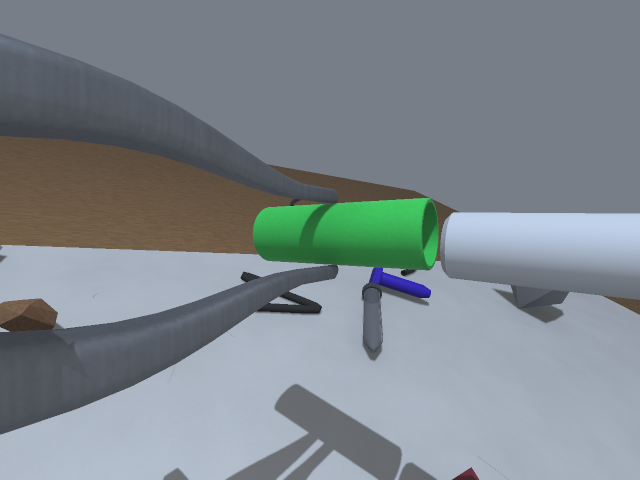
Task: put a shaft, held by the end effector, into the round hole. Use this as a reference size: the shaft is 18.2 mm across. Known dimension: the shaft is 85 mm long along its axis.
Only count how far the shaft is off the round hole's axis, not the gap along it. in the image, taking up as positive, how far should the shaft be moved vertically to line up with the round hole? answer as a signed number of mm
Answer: +3.0 mm
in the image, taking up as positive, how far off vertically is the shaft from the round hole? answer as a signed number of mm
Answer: -3.0 mm
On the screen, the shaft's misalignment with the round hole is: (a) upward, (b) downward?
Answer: (b) downward
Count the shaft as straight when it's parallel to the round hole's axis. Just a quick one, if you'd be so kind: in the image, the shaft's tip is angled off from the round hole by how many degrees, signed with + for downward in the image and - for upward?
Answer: -2.6°
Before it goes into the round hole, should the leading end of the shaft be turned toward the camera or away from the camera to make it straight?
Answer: toward
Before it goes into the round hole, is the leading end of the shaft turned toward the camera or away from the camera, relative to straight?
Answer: away
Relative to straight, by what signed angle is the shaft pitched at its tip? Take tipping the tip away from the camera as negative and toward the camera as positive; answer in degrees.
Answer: -1.6°
